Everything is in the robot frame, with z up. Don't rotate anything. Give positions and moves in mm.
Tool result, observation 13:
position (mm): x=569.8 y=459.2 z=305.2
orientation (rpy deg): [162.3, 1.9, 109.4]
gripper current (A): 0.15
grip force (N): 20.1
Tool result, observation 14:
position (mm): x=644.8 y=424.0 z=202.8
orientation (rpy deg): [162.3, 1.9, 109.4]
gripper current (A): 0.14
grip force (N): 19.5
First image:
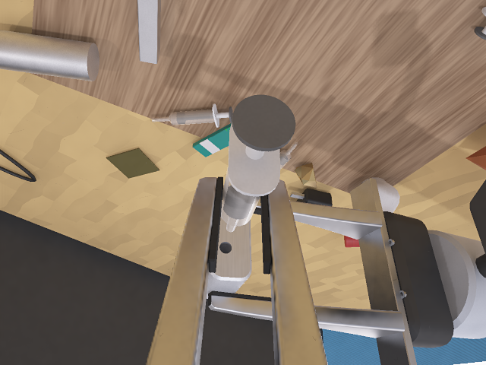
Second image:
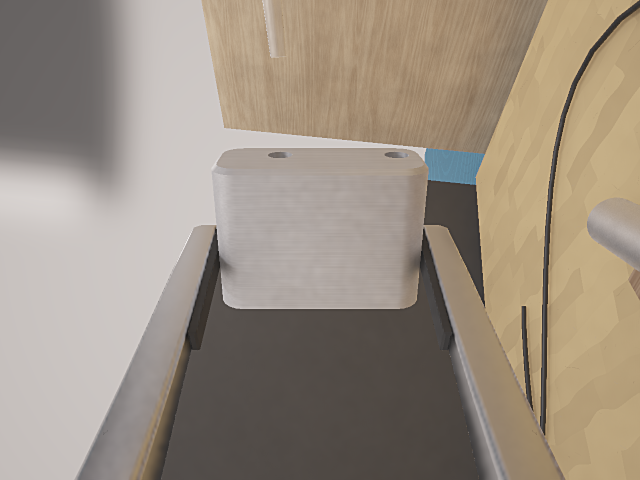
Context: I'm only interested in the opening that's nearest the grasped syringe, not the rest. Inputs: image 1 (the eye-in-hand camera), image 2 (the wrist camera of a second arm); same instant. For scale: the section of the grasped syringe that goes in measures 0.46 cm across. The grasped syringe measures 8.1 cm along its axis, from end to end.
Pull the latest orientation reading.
[162.3, 1.9, 109.4]
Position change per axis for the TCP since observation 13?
x=75.0 y=-35.2 z=-102.4
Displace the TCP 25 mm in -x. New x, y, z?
x=619.8 y=424.0 z=202.8
